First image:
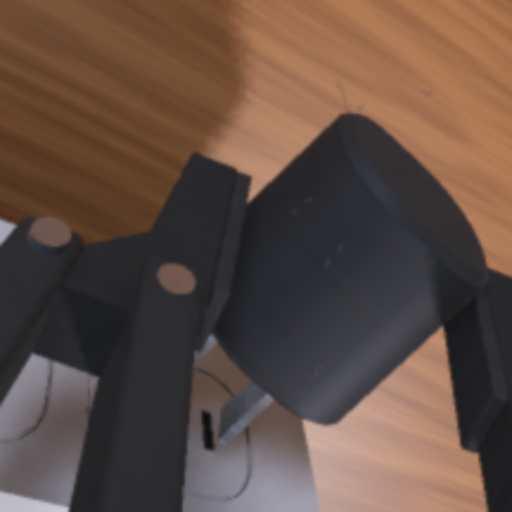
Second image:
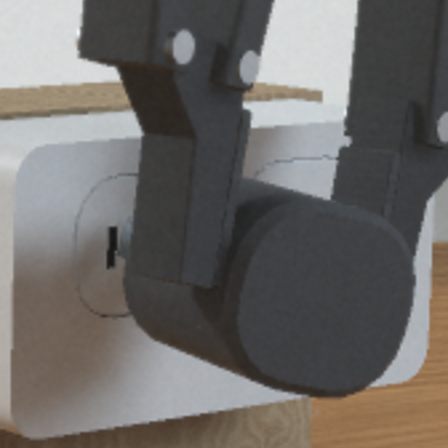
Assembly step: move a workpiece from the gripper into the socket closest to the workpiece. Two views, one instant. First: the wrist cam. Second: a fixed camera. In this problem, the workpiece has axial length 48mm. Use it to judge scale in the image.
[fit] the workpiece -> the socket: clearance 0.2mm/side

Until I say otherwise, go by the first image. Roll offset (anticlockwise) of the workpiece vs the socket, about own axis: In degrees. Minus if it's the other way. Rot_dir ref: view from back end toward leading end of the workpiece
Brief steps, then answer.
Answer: Across its leading end, its midline runs from [157, 374] to [225, 431]
Matched to the socket, that would run from [156, 383] to [224, 422]
So it's rolled about 14° clockwise
Answer: -14
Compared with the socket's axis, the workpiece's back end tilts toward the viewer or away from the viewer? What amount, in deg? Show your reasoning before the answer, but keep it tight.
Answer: If it were straight, the workpiece would be seen about 51° from end-on
It's seen about 59° from end-on
Its back end leans 59 - 51 = 8° away from the viewer, so its leading end points toward the viewer
Answer: away, 8 degrees
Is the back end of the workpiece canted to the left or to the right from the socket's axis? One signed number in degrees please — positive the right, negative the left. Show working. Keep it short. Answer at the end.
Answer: Leading end at [191, 403]
30 mm back along its center line: [331, 271]
If it were straight, that would be at [299, 255]
The difference has a component of 36.2 px to the right
At about 6.91 px/mm, that's 36.2 / 6.91 = 5.2 mm
Its back end leans asin(5.2 / 30) = 10° that way, so its leading end points to the left
Answer: 10
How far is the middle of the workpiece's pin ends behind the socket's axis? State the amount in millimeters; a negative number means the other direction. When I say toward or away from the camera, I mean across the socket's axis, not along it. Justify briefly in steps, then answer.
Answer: The first image: leading end at [191, 403], socket at [172, 420]
The second image: leading end at [159, 244], socket at [142, 244]
Let g be the gap along the axis, d the offset away from the first image's camera, and s the offset to the right in the first image
s ≈ 0.9 mm
In the first image it looks 3.3 mm out along the axis: 0.76 g + 0.65 d = 3.3
In the second image it looks -0.5 mm across the axis (down is positive): 0.95 d - 0.32 s = -0.5
Solving: g = 4.5 mm, d = -0.2 mm
Answer: -0.2
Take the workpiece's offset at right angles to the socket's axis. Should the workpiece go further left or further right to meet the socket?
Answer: left
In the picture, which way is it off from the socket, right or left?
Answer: right
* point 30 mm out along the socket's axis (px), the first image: [278, 273]
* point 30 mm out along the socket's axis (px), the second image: [275, 272]
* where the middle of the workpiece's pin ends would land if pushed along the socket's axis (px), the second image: [139, 240]
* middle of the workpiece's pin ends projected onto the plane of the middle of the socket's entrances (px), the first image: [175, 424]
